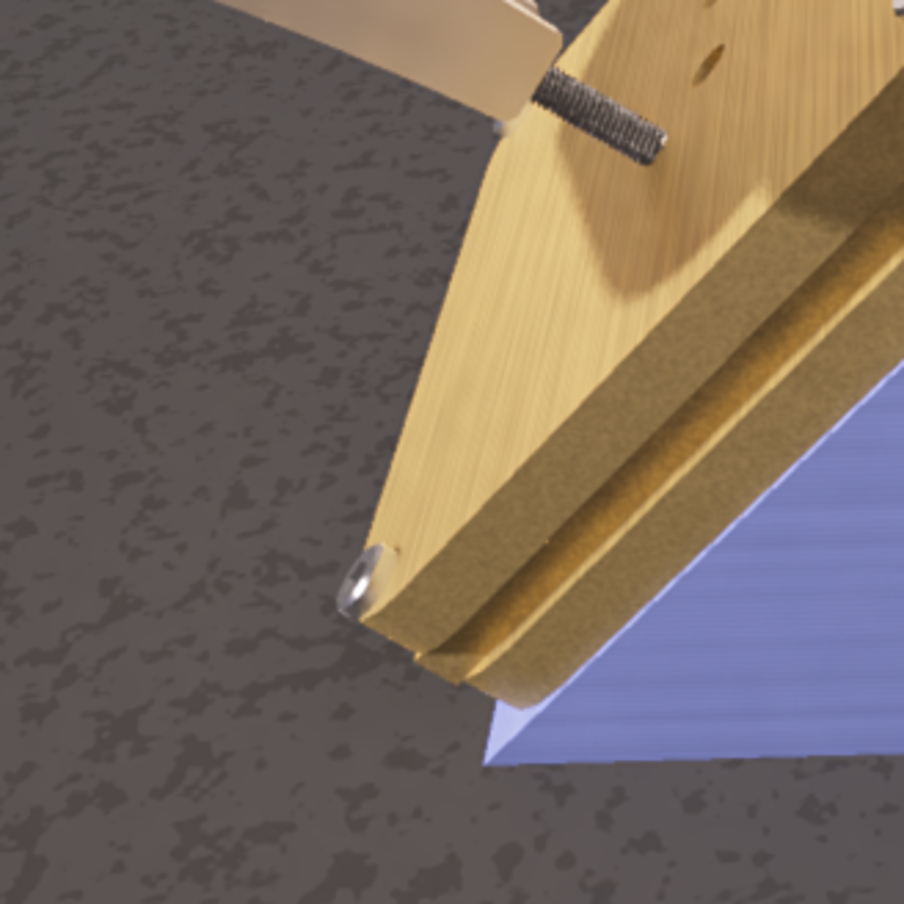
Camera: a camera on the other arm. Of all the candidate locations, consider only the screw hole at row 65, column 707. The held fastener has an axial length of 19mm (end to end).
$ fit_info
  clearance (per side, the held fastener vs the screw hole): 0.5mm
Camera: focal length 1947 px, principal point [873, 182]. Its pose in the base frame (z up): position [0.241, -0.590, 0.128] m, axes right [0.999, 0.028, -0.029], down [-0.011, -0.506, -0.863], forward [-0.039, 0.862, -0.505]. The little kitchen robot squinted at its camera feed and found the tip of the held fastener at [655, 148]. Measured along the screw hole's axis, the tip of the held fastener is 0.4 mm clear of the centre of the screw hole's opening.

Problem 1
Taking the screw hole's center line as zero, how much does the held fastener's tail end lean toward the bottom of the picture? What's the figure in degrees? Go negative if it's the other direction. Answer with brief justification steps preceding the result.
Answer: Tip at [655, 148]
10 mm back along its center line: [562, 95]
If it were straight, that would be at [566, 85]
The difference has a component of 9.5 px toward the bottom of the picture
At about 11.25 px/mm, that's 9.5 / 11.25 = 0.8 mm
Its tail end leans asin(0.8 / 10) = 5° that way, so its tip points toward the top of the picture
Answer: 5
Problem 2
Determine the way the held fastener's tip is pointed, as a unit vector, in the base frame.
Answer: [0.75, 0.16, -0.64]
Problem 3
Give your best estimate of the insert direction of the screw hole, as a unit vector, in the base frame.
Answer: [0.74, 0.03, -0.67]
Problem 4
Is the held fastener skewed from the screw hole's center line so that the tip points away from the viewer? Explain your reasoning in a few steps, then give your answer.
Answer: Tip at [655, 148]
10 mm back along its center line: [562, 95]
If it were straight, that would be at [566, 85]
The difference has a component of 2.1 px toward the viewer
At about 2.12 px/mm, that's 2.1 / 2.12 = 1.0 mm
Its tail end leans asin(1.0 / 10) = 6° that way, so its tip points away from the viewer
Answer: Yes
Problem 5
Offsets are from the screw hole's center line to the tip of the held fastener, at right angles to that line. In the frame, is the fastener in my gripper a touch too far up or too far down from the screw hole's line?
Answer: down
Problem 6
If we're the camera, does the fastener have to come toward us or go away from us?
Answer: away from us
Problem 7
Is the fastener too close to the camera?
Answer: Yes.
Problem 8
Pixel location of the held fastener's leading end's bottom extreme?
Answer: [644, 167]
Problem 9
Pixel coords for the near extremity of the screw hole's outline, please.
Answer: [713, 69]
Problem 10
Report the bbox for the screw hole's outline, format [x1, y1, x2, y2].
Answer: [691, 44, 724, 87]
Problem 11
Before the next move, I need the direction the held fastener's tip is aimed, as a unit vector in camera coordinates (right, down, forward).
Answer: [0.77, 0.47, 0.43]
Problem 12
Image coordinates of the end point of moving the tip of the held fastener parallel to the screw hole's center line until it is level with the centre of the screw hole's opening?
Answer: [658, 151]
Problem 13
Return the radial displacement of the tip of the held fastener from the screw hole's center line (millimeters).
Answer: 9.9
